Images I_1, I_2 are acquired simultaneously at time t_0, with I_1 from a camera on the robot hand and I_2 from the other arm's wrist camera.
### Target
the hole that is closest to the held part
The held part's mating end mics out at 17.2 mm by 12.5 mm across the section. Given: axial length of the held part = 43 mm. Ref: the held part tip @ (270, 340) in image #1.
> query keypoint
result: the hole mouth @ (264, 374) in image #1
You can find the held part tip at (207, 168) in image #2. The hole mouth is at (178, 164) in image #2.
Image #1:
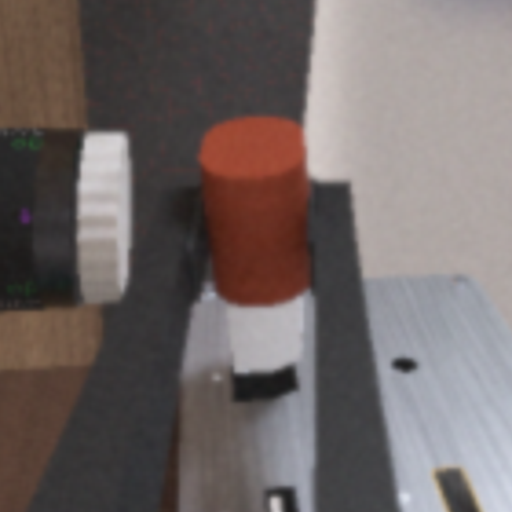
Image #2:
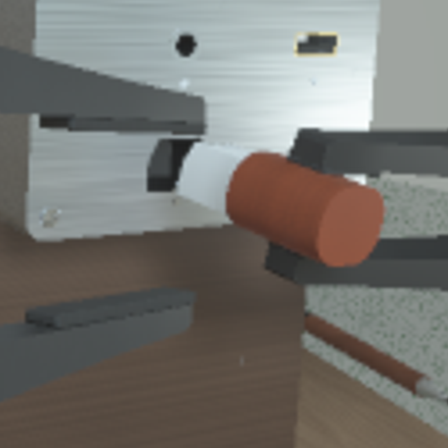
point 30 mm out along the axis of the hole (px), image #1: (269, 237)
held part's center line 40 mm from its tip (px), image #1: (255, 163)
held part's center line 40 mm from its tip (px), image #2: (338, 221)
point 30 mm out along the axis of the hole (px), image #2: (254, 190)
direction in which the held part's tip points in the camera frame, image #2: [-0.65, -0.25, 0.72]
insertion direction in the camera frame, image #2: [-0.51, -0.14, 0.85]
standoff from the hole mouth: 9 mm
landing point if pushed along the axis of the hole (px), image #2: (185, 161)
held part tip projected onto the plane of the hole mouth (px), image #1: (268, 380)
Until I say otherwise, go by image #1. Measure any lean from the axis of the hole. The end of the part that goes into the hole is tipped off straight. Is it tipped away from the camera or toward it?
away
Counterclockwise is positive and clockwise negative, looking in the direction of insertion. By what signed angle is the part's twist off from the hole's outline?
-7°
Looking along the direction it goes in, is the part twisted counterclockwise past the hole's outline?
No.
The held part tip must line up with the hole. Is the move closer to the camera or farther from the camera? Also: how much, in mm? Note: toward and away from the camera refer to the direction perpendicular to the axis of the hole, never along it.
farther, 2 mm
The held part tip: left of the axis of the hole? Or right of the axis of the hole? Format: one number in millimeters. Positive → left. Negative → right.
-1
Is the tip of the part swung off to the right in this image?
Yes.
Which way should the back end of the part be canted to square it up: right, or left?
It should be canted right.
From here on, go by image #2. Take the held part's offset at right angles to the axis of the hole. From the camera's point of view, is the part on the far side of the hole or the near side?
The far side
